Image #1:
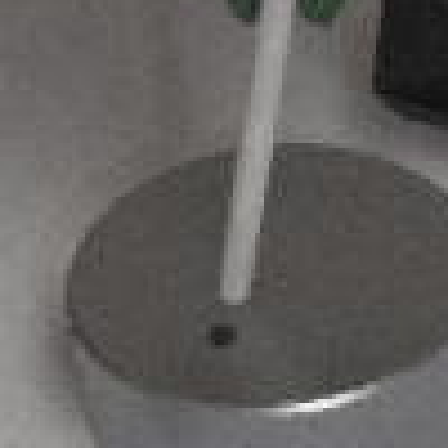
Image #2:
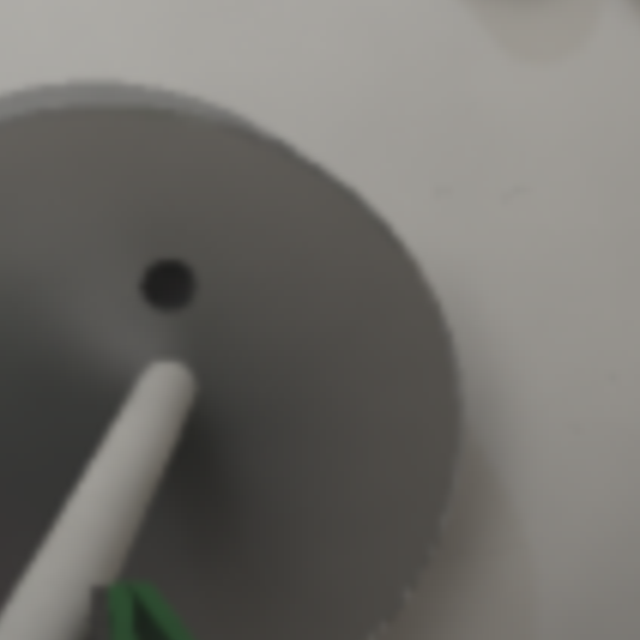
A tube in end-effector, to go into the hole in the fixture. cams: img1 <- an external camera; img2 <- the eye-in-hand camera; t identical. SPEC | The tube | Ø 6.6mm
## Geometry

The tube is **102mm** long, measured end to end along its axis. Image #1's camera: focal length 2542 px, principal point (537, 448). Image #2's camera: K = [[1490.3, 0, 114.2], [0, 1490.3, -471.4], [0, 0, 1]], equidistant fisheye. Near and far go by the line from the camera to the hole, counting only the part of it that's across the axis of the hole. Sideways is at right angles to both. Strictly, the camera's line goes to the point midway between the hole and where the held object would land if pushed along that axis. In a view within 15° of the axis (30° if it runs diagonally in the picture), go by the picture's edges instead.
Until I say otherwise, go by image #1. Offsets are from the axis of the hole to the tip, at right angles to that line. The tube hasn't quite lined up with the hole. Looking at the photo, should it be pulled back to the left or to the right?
It should be pulled back to the left.
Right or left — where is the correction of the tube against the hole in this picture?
Left
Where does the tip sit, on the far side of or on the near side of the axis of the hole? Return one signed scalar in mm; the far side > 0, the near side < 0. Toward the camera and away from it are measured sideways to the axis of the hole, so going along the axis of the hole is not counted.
+12.3
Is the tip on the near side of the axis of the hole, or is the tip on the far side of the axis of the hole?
Far side
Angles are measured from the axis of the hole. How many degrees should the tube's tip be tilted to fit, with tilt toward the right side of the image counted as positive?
11.9°
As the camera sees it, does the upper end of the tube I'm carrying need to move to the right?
No
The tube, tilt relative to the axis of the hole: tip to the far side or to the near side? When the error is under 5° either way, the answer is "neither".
neither
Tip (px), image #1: (233, 291)
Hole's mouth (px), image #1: (222, 335)
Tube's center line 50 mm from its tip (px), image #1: (262, 105)
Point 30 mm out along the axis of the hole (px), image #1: (206, 221)
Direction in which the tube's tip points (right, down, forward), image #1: [-0.20, 0.69, 0.70]
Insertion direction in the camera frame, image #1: [0.02, 0.72, 0.69]
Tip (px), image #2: (167, 386)
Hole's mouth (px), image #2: (169, 285)
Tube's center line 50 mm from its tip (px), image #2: (95, 530)
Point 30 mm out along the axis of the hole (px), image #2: (197, 346)
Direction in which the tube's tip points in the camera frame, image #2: [0.16, 0.29, 0.94]
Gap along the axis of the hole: 0.9 mm
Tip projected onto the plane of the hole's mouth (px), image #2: (166, 384)
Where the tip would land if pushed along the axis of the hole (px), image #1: (234, 294)
